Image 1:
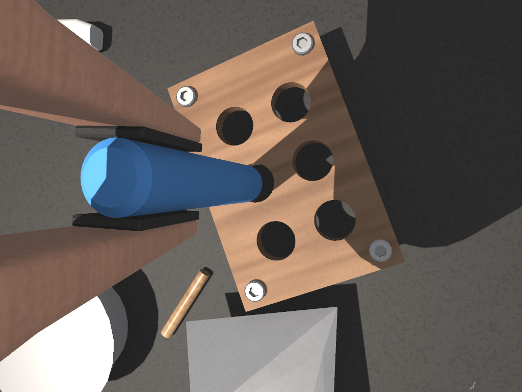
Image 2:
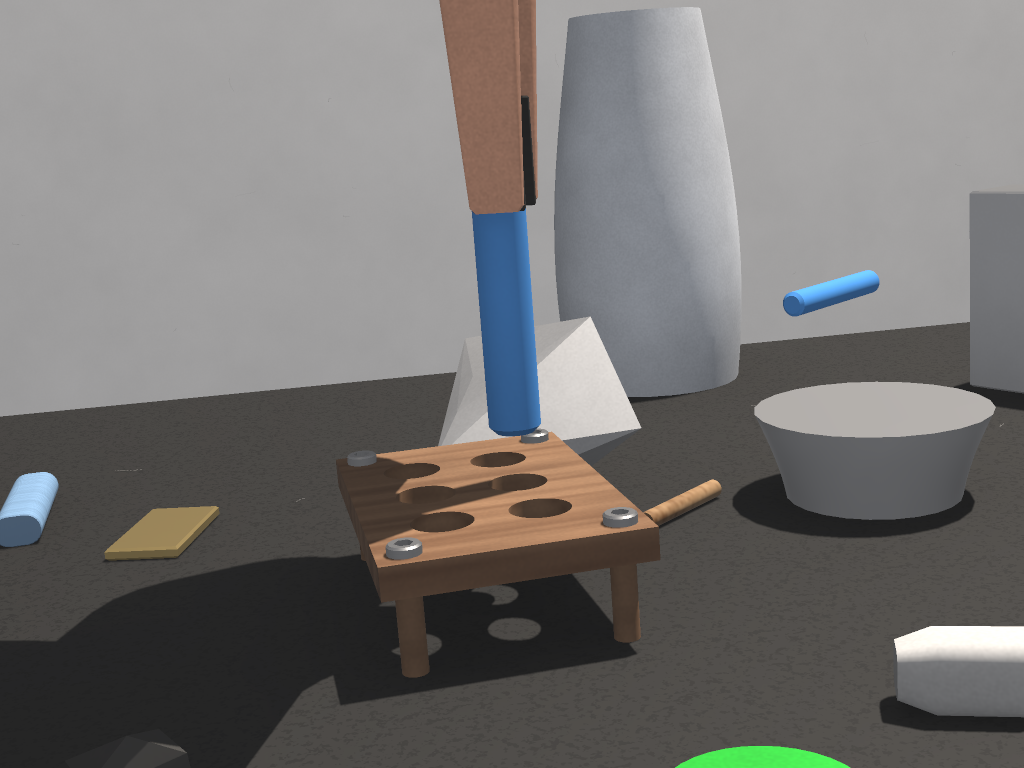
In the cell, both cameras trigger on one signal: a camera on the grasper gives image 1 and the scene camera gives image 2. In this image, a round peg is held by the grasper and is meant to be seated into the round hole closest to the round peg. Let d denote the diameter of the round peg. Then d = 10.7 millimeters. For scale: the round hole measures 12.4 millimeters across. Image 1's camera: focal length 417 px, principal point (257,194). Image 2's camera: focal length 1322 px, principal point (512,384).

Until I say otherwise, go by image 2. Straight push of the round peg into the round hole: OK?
Yes. It's lined up and straight, so guide it straight in.
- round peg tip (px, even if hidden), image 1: (245,183)
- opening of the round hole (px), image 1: (254,182)
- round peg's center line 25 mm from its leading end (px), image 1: (217,182)
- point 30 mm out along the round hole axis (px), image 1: (225,181)
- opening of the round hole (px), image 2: (517,482)
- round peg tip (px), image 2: (515,431)
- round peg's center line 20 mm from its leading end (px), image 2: (508,335)
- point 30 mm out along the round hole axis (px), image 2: (506,339)
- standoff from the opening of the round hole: 10.7 mm
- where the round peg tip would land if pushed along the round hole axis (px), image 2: (519,481)
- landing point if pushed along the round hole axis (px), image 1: (254,184)
